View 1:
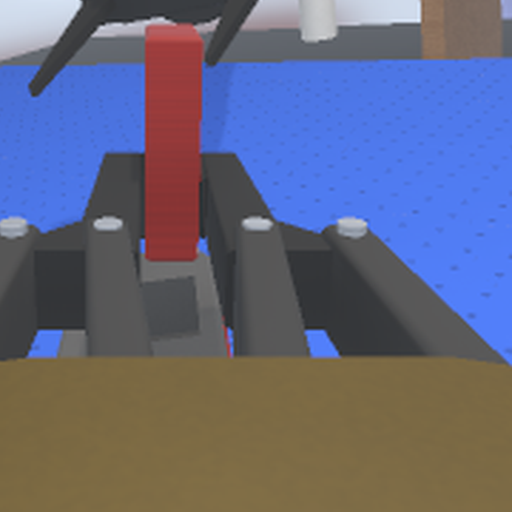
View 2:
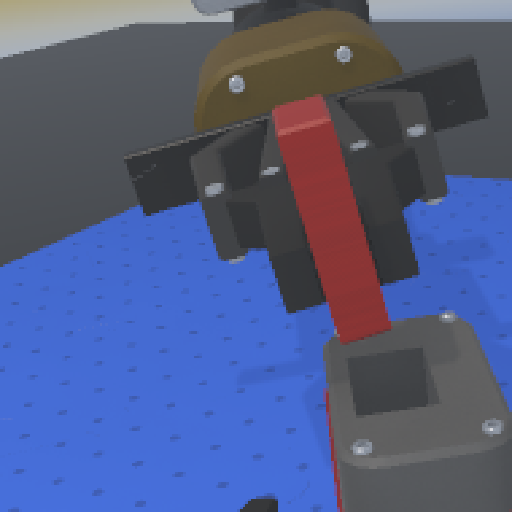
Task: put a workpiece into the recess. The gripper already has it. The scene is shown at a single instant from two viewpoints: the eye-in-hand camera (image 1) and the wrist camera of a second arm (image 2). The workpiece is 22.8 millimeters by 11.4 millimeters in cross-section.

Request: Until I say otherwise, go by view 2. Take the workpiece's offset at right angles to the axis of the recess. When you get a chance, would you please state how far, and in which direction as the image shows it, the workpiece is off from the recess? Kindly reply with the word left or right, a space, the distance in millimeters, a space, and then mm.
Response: left 4.9 mm
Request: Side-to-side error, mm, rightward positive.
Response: -4.9 mm
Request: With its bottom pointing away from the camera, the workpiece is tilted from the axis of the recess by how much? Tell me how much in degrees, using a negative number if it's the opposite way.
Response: 1
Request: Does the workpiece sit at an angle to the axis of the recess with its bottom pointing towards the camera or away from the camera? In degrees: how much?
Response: away, 1 deg
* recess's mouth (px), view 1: x=158, y=308
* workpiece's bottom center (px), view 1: x=169, y=242
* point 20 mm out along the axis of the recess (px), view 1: x=145, y=230
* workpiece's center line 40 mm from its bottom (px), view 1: x=171, y=69
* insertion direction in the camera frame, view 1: [0.15, 0.94, 0.30]
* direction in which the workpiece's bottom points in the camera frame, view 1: [0.00, 0.96, 0.29]
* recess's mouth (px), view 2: x=391, y=379
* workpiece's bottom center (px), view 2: x=361, y=318
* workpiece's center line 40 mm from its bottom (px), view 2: x=311, y=149
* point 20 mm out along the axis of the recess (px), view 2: x=381, y=298
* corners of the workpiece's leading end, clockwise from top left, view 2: x=336, y=306, x=376, y=294, x=388, y=331, x=345, y=344
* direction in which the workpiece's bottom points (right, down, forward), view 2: [0.24, 0.91, 0.33]
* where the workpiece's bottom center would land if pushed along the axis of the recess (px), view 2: x=369, y=384
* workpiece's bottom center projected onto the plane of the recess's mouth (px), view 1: x=179, y=304
